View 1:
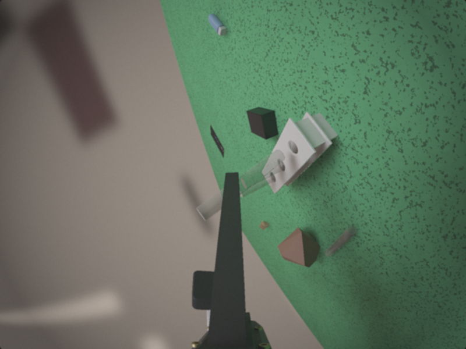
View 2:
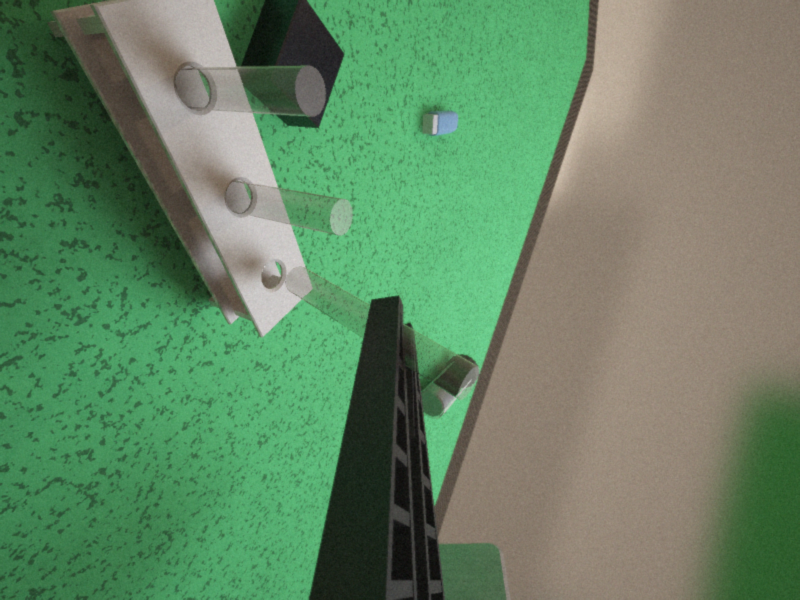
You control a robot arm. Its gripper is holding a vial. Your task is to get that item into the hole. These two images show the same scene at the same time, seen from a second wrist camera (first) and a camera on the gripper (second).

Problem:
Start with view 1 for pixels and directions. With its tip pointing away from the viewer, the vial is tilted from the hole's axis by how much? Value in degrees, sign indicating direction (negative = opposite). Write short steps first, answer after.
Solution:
If it were straight, the vial would be seen about 61° from end-on
It's seen about 56° from end-on
Its rear end leans 61 - 56 = 5° toward the viewer, so its tip points away from the viewer
Answer: +5
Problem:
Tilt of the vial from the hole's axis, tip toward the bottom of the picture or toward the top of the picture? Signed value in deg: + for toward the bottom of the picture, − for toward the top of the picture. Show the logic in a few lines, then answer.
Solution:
Tip at (280, 154)
50 mm back along its center line: (224, 197)
If it were straight, that would be at (215, 185)
The difference has a component of 14.0 px toward the bottom of the picture
At about 1.62 px/mm, that's 14.0 / 1.62 = 8.6 mm
Its rear end leans asin(8.6 / 50) = 10° that way, so its tip points toward the top of the picture
Answer: -10
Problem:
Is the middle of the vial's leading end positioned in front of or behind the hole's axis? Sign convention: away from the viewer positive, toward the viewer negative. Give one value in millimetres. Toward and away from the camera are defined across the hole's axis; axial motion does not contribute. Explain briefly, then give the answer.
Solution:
View 1: tip at (280, 154), hole at (292, 148)
View 2: tip at (295, 278), hole at (274, 275)
Let g be the gap along the axis, d the offset away from view 1's camera, and s the offset downward in view 1
s ≈ 0.5 mm
In view 1 it looks 9.9 mm out along the axis: 0.84 g + 0.54 d = 9.9
In view 2 it looks -1.2 mm across the axis (down is positive): -0.85 d + 0.53 s = -1.2
Solving: g = 10.7 mm, d = 1.7 mm
Answer: +1.7
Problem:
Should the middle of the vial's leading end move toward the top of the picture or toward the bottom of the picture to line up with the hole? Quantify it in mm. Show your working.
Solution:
Tip at (280, 154), hole at (292, 148)
Gap along the axis ≈ 10.7 mm
Pushed straight in, it lands at (291, 149)
Its miss has a component of 0.7 px toward the bottom of the picture
Scale that way ≈ 1.38 px/mm
Offset = 0.7 / 1.38 = 0.5 mm
Answer: up, 0.5 mm
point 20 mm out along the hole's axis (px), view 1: (270, 158)
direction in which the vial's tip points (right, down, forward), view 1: [0.77, -0.55, 0.31]
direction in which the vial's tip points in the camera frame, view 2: [-0.75, -0.40, 0.52]
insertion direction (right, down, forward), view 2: [-0.86, -0.25, 0.45]
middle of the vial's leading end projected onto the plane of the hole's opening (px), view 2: (272, 271)
